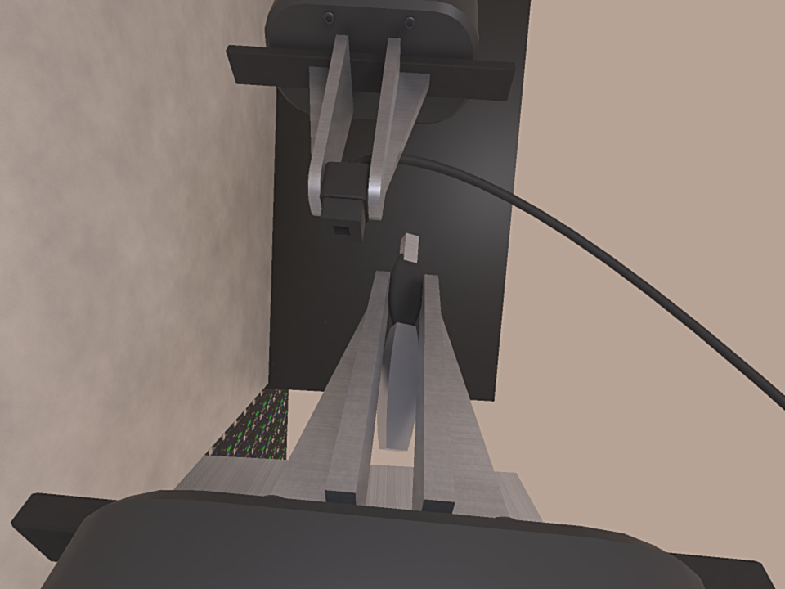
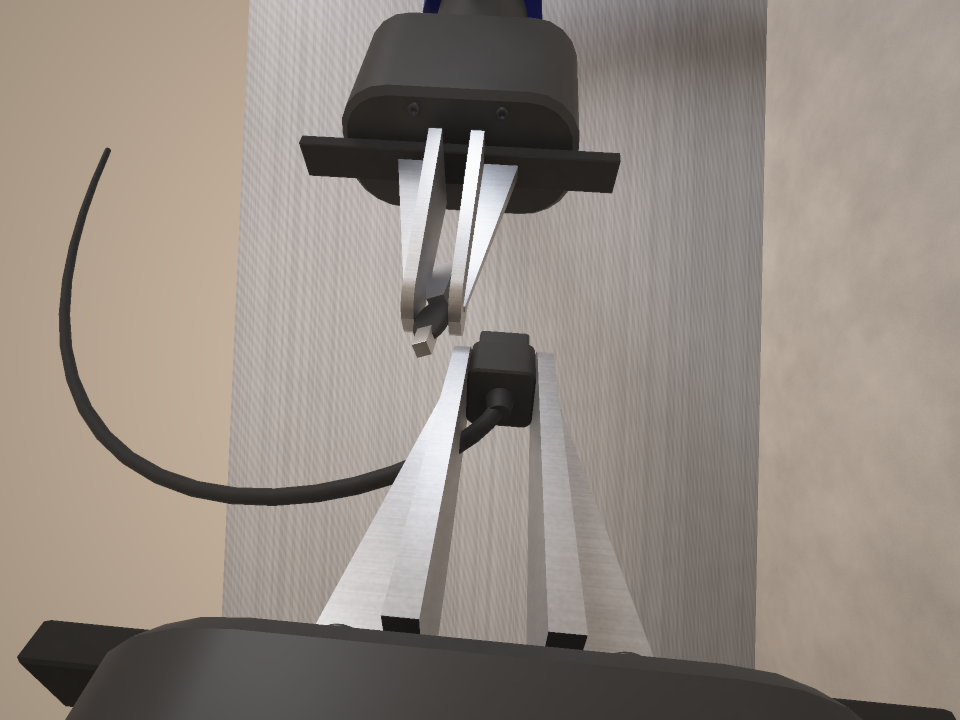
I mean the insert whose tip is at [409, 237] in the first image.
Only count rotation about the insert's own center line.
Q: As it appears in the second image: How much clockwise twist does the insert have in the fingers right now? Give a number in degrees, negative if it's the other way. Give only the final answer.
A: -20
